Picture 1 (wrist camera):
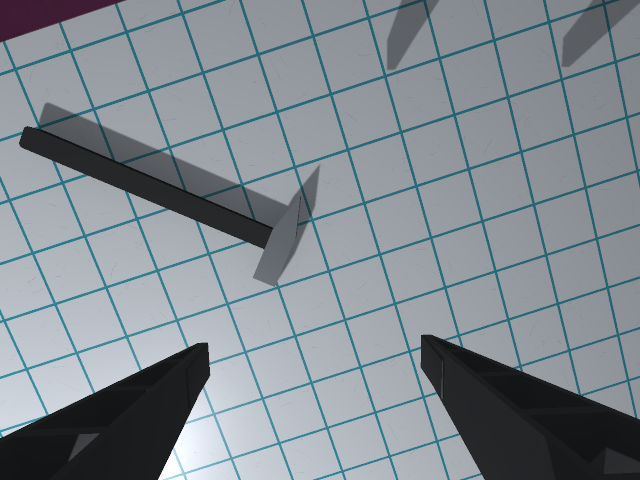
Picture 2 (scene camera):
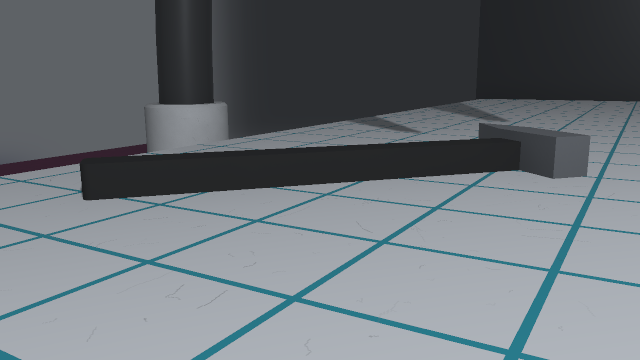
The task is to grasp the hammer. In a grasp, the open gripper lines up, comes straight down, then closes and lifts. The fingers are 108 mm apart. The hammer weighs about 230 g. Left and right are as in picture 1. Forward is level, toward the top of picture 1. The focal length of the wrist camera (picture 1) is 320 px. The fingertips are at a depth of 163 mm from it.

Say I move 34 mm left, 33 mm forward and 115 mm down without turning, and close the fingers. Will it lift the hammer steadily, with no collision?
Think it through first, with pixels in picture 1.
Open fingertips: (210, 256) and (337, 253)
Their height above the table: 14 mm
Way in: clear.
The fingers overlap it by 6 mm from their tips.
Width at the pads: 31 mm
Once gripped, the pads press on it about 20° from head-on.
Weight: about 230 g
Center of mass: (260, 238), 18 mm horizontally from the middle of where it's gripped
The pads can hold that.
Answer: Yes
